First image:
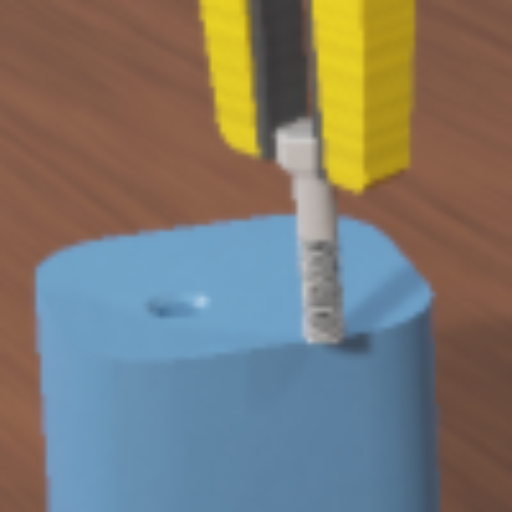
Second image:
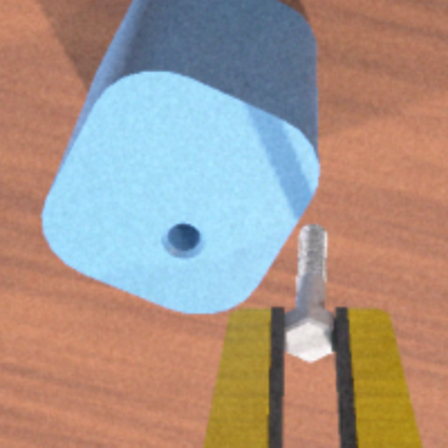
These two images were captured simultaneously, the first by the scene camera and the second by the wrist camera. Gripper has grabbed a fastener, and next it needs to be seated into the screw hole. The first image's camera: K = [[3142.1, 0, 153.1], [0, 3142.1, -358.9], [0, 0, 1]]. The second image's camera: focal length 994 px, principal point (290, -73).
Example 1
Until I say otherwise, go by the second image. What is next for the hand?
Shift the fastener 23.3 mm left and 5.0 mm to the far side. Then push it straight in.
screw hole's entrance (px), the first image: (178, 305)
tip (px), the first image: (325, 336)
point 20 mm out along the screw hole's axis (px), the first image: (169, 152)
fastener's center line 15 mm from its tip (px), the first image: (317, 216)
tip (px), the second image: (313, 234)
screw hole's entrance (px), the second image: (183, 240)
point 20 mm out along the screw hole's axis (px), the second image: (169, 320)
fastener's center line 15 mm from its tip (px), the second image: (311, 293)
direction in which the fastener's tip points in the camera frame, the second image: [0.05, -0.36, 0.93]
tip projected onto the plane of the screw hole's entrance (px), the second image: (313, 228)
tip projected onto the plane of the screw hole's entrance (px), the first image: (325, 349)
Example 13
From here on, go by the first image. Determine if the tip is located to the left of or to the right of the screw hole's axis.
right
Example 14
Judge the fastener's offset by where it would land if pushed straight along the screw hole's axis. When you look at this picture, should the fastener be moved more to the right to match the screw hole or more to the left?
left
